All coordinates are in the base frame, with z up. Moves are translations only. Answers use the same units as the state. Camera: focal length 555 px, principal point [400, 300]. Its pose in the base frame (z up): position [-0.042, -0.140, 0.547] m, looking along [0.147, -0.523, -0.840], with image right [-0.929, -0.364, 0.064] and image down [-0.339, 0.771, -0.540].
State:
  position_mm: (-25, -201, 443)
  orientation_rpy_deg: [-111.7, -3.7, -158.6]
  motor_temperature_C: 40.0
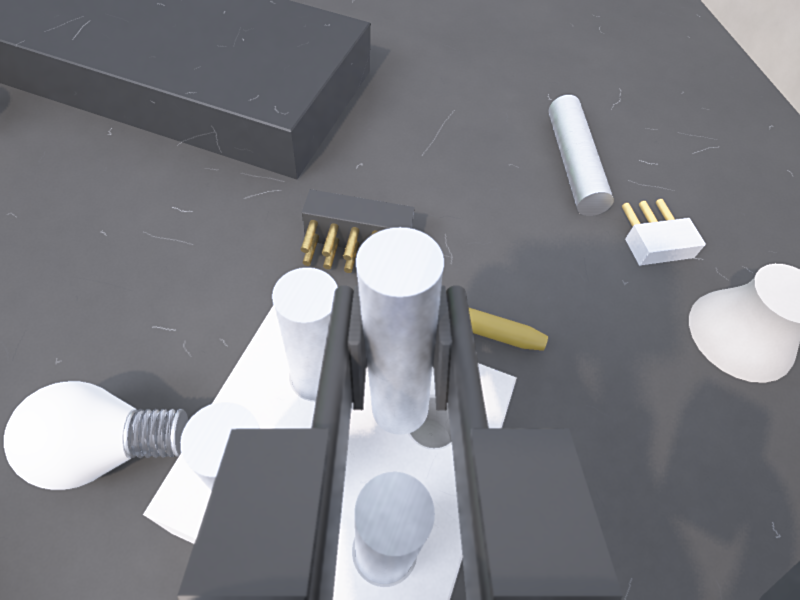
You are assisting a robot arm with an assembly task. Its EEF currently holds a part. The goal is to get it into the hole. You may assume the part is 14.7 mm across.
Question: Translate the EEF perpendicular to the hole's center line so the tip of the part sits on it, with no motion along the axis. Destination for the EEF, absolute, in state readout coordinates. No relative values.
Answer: (-34, -206, 443)

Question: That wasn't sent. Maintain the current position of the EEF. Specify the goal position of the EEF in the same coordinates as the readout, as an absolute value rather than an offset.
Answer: (-25, -201, 443)
